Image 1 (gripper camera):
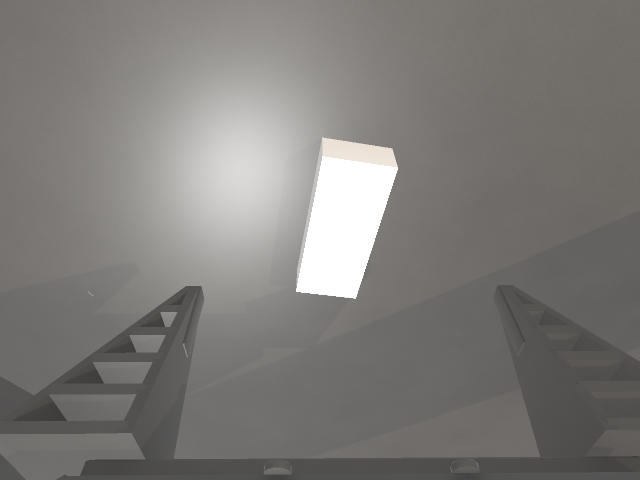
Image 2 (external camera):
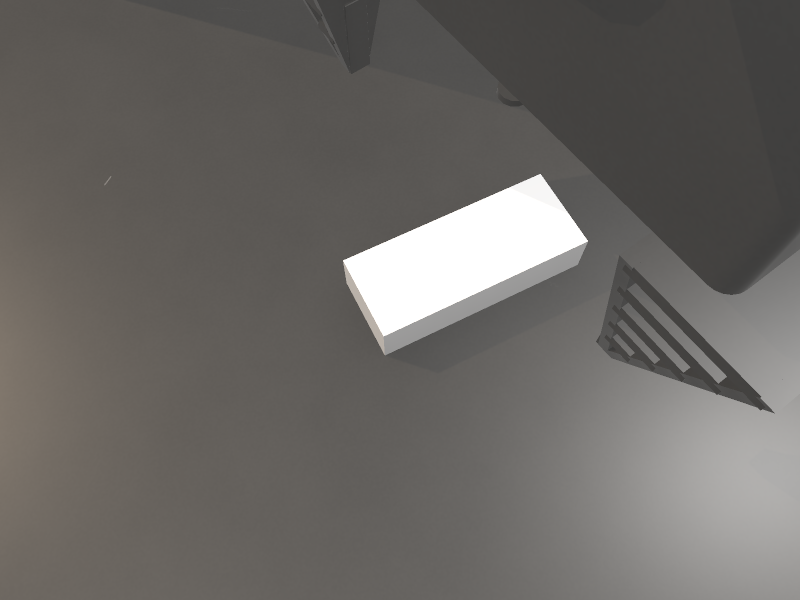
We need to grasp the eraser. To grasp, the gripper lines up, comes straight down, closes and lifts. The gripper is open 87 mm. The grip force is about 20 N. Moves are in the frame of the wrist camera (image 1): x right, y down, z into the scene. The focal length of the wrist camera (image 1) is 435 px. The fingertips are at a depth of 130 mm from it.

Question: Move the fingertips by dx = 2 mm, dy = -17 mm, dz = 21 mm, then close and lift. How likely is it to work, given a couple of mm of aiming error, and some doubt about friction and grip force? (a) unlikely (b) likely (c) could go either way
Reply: c

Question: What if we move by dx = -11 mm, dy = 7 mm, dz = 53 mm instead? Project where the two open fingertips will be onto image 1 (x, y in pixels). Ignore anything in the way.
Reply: [209, 292] and [416, 292]

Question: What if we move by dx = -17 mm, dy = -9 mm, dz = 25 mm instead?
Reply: [175, 258] and [419, 257]

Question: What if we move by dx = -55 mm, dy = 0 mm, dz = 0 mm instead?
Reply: [17, 292] and [310, 291]

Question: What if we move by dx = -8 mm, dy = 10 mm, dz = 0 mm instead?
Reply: [175, 327] and [467, 325]

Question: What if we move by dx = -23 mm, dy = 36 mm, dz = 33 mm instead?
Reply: [166, 378] and [398, 377]
